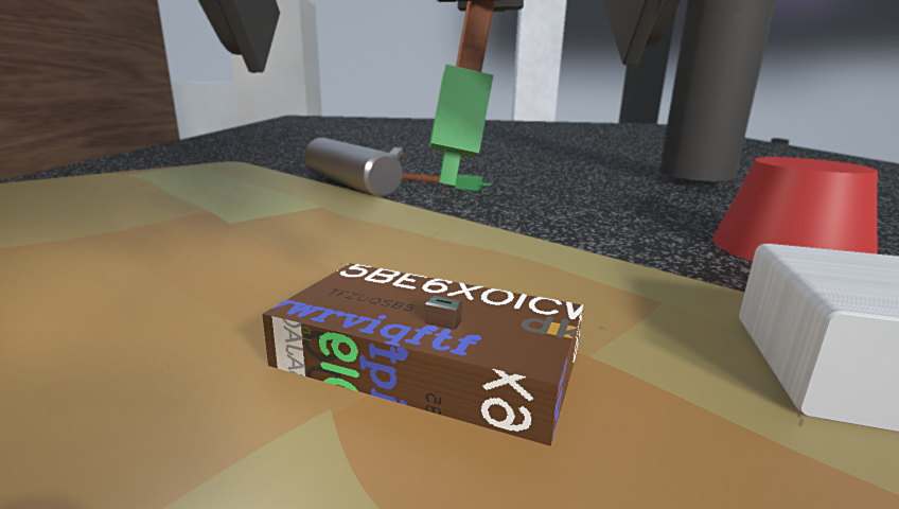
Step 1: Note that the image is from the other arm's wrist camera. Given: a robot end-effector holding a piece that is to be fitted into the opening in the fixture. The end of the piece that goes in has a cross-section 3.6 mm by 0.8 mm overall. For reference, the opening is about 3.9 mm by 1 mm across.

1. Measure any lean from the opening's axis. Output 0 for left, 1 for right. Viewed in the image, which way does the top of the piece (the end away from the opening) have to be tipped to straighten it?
0
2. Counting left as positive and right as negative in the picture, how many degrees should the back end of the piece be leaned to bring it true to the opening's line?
9.2°
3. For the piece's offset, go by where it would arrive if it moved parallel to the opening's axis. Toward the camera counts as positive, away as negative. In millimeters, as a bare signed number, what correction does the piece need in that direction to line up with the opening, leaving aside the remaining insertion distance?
3.7
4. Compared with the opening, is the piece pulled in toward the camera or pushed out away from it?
Pushed out
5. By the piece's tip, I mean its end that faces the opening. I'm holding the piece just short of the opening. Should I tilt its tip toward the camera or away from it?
Away from the camera.
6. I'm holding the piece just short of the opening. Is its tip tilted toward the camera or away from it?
Toward the camera.
